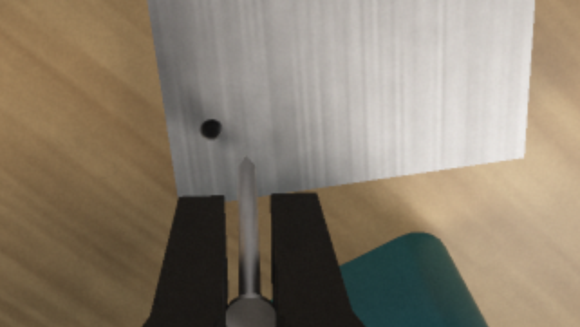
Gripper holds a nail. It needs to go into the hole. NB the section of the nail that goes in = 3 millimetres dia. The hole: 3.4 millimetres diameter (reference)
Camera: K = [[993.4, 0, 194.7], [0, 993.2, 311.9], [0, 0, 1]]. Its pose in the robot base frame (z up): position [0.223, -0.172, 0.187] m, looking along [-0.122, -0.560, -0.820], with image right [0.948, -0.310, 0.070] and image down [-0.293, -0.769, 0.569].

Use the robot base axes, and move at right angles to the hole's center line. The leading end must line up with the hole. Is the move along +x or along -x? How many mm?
-x, 4.1 mm
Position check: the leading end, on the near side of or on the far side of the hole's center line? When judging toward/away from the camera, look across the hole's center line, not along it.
far side
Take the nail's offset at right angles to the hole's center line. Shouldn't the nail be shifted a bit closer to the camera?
Yes
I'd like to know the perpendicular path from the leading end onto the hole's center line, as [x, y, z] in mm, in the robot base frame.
[-4.1, 5.3, 0.0]
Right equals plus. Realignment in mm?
-4.6 mm
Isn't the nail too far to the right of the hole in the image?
Yes
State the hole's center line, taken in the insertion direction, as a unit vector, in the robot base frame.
[0.00, 0.00, -1.00]
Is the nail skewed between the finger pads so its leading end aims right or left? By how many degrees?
0.0°
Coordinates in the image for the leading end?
(246, 157)
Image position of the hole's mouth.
(211, 129)
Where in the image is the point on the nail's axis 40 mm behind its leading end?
(250, 292)
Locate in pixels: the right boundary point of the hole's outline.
(221, 127)
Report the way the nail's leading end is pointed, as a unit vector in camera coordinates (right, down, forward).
[0.03, -0.57, 0.82]
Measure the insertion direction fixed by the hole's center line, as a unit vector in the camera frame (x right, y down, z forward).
[-0.07, -0.57, 0.82]
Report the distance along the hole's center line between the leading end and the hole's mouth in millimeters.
3.0 mm
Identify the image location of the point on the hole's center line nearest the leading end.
(212, 137)
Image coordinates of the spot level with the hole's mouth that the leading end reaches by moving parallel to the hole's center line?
(244, 149)
